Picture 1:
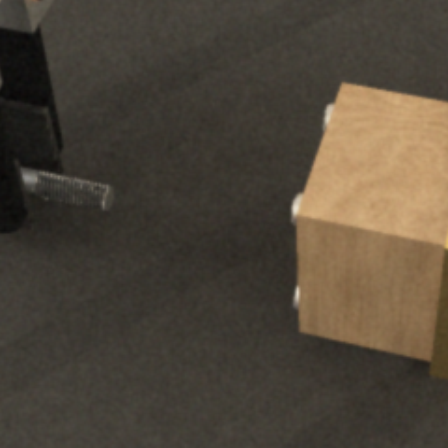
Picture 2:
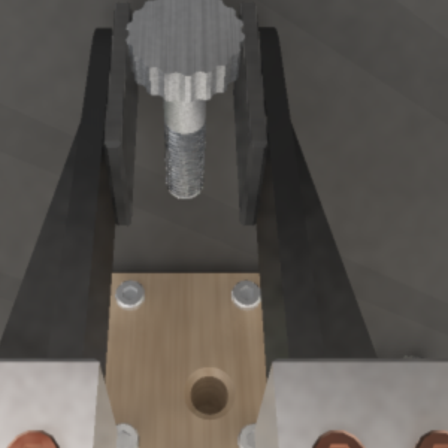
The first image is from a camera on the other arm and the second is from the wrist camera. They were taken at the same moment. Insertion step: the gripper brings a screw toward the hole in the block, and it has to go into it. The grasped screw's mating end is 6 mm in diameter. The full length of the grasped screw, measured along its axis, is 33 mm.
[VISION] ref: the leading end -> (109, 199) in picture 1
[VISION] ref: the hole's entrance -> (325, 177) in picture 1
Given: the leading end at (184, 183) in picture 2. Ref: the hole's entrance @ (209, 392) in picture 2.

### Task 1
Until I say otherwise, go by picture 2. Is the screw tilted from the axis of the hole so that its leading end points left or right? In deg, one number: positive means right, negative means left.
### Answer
0
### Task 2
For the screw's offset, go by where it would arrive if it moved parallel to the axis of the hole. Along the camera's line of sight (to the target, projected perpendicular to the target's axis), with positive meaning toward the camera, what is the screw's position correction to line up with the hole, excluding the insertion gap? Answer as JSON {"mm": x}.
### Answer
{"mm": 16.7}
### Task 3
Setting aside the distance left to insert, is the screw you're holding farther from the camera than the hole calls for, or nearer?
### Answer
Farther
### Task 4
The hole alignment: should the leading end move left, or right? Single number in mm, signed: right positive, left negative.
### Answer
5.5
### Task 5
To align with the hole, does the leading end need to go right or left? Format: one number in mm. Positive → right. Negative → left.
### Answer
5.5
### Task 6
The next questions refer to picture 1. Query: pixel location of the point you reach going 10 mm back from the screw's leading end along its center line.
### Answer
(67, 190)
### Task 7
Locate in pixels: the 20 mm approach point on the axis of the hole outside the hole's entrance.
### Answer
(233, 158)
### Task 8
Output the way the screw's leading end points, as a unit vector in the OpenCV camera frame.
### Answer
[0.97, 0.18, -0.18]
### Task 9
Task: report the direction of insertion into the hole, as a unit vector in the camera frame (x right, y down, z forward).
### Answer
[0.97, 0.18, -0.18]
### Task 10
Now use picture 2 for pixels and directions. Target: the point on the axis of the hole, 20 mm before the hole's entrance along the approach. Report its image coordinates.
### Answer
(212, 355)
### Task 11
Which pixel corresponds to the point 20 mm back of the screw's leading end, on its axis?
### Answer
(185, 102)
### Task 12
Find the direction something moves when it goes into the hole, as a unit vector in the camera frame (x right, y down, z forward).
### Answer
[0.00, 0.62, 0.79]
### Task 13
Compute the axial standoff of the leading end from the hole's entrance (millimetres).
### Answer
48.6 mm
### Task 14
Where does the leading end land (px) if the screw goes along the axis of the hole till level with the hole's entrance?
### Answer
(185, 311)
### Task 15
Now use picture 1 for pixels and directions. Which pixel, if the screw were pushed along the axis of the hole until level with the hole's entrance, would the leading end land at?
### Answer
(319, 243)
